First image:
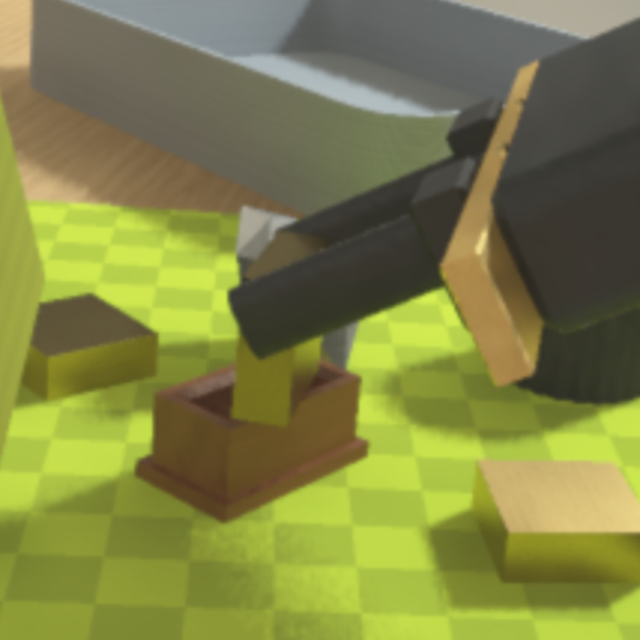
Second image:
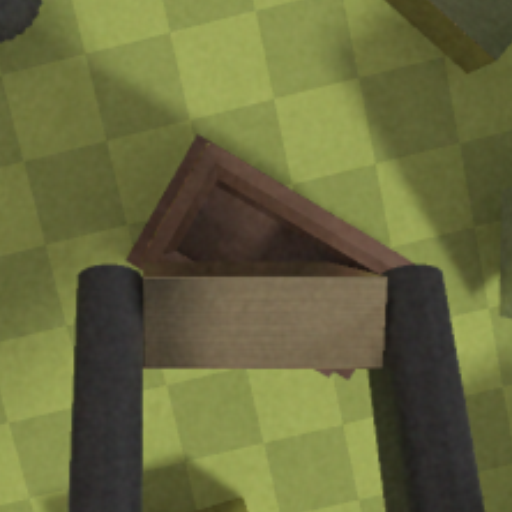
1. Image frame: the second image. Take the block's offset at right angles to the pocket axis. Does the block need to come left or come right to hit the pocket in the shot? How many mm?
Right, 7 mm

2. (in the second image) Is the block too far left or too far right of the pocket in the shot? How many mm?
Left, 7 mm

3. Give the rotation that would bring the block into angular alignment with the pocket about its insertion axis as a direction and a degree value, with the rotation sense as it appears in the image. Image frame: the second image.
clockwise 30 deg

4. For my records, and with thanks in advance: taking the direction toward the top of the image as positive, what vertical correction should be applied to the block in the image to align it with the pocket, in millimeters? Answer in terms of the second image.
+5 mm

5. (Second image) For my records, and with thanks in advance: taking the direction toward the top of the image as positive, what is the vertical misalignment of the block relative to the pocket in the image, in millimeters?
-5 mm
